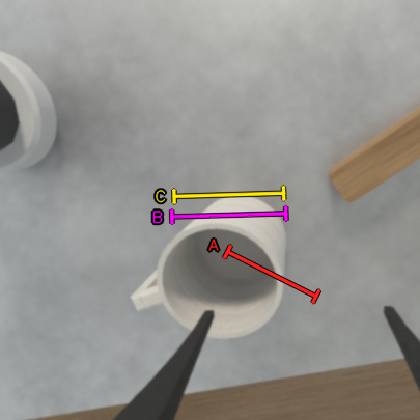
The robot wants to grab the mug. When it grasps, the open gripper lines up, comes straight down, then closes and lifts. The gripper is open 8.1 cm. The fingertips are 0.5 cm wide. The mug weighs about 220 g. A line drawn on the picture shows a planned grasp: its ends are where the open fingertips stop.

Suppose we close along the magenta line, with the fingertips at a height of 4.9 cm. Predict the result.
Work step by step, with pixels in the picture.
Open fingertips: (171, 216) and (285, 213)
Way in: clear.
The fingers overlap it by 3.9 cm from their tips.
They only catch its edge, so the first finger pushes it aside.
Answer: A finger catches its edge, and pushes it aside.
